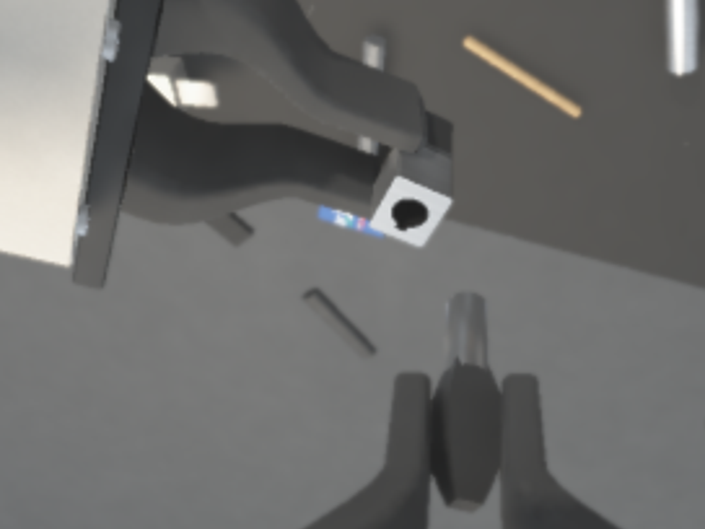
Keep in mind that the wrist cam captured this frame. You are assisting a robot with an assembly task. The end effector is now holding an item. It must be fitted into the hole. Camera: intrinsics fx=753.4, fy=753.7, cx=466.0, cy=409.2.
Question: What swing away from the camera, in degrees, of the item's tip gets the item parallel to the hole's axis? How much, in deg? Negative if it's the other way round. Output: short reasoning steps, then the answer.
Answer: If it were straight, the item would be seen about 47° from end-on
It's seen about 50° from end-on
Its tail end leans 50 - 47 = 3° farther from the camera, so its tip points closer to the camera
=> 3

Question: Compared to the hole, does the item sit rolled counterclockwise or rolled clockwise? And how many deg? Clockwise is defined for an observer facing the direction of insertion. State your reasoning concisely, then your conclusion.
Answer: Across its tip, its midline runs from [448, 298] to [484, 310]
Matched to the hole, that would run from [448, 298] to [484, 310]
So it's rolled about 0°
=> 0°

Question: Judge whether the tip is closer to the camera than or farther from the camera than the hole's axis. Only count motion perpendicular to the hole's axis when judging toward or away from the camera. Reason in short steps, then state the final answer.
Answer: Tip at [466, 304], hole at [409, 213]
Gap along the axis ≈ 29.3 mm
Pushed straight in, it lands at [466, 178]
Its miss has a component of 37.4 px closer to the camera
Scale that way ≈ 4.54 px/mm
Offset = 37.4 / 4.54 = 8.2 mm
=> closer

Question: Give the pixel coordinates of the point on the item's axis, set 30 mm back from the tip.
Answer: [465, 485]

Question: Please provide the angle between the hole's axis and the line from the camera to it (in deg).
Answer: 41°

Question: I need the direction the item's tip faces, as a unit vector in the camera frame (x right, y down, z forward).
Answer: [0.01, -0.85, 0.52]
